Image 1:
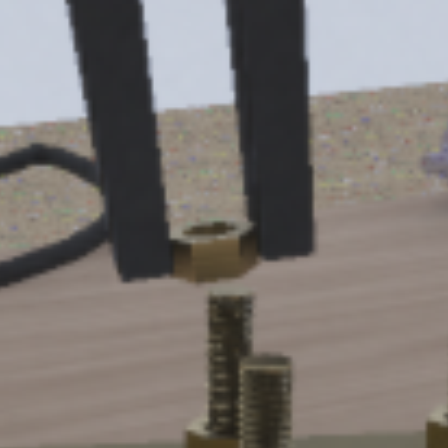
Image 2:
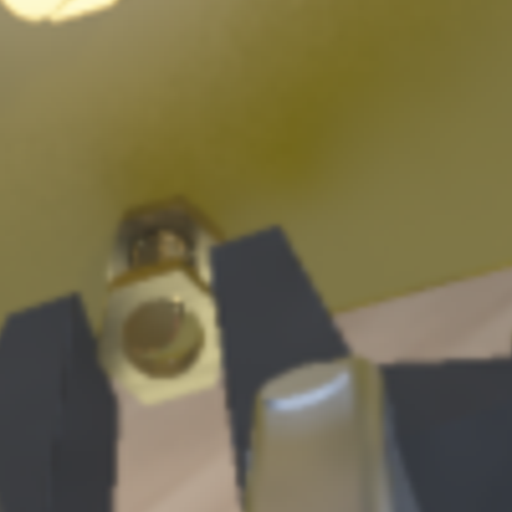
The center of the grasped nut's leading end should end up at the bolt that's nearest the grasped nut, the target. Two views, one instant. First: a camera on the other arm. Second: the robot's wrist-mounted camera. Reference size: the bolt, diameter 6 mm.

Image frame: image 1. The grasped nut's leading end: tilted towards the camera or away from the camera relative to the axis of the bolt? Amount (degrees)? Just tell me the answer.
1° away

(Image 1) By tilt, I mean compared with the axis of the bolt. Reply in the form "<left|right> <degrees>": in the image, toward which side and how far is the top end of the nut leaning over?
left 6

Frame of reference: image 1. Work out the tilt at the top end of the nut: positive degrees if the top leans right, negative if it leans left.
-6°

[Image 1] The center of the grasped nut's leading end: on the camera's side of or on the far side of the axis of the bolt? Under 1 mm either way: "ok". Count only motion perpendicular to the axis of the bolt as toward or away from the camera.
ok

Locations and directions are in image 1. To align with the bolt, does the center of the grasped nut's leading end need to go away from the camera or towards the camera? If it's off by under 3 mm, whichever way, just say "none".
none

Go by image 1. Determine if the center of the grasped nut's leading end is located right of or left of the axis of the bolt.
Left
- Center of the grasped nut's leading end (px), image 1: (214, 271)
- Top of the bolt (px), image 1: (230, 290)
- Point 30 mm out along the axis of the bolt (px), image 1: (231, 35)
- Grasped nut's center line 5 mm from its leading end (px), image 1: (209, 230)
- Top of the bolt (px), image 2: (143, 320)
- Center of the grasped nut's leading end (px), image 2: (162, 321)
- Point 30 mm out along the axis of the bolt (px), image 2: (93, 456)
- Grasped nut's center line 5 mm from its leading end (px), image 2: (162, 338)
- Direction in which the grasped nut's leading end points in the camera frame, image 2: [-0.04, -0.19, 0.98]
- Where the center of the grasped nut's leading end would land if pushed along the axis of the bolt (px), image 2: (165, 312)
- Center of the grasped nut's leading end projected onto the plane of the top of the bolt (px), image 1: (214, 291)
